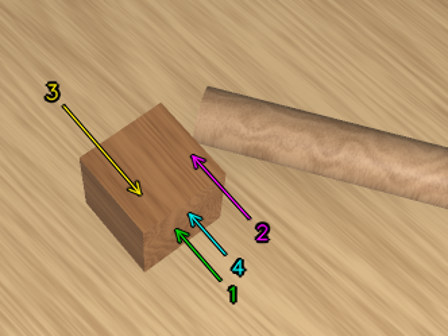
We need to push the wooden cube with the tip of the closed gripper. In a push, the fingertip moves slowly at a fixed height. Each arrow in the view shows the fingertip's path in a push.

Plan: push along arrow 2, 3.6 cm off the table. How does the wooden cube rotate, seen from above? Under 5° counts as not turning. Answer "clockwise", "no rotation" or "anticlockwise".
anticlockwise
